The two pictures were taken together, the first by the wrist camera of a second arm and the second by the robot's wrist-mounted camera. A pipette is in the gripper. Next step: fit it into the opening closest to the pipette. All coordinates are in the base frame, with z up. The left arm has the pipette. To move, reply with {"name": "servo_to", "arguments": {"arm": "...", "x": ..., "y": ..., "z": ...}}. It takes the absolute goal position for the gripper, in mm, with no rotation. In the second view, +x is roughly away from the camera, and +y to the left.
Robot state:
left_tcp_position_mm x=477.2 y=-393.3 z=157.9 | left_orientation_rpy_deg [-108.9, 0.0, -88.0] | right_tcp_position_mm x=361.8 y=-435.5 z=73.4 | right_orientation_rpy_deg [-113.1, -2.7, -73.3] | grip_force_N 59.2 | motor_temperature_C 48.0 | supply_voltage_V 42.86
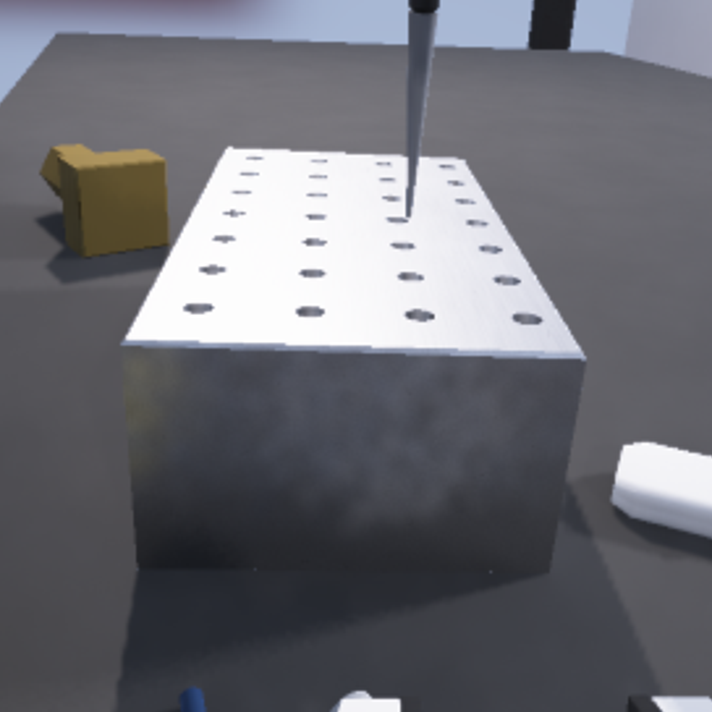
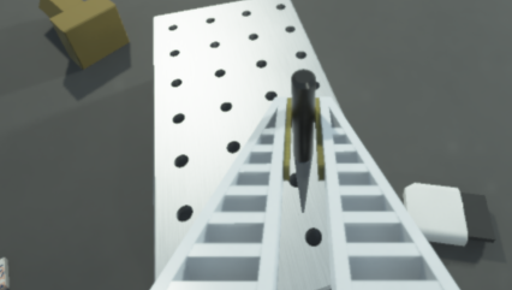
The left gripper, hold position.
{"name": "servo_to", "arguments": {"arm": "left", "x": 477.2, "y": -393.3, "z": 157.9}}

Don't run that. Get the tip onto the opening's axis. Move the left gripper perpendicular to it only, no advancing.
{"name": "servo_to", "arguments": {"arm": "left", "x": 477.2, "y": -397.6, "z": 157.9}}
